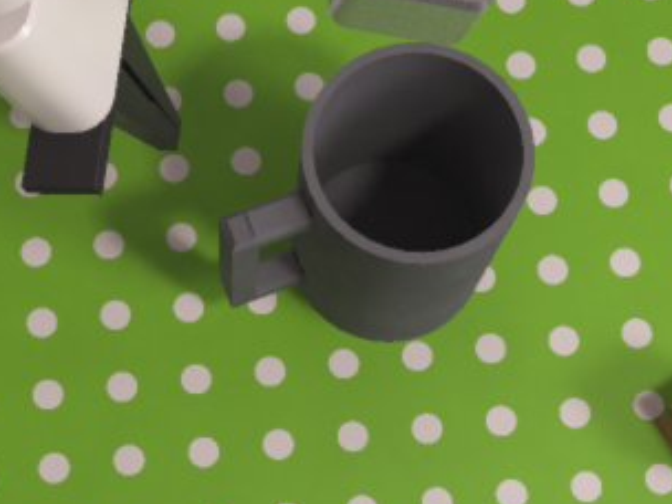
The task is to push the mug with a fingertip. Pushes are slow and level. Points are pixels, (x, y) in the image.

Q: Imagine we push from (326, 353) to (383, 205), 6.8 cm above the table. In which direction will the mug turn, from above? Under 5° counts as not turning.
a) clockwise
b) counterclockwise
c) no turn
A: c
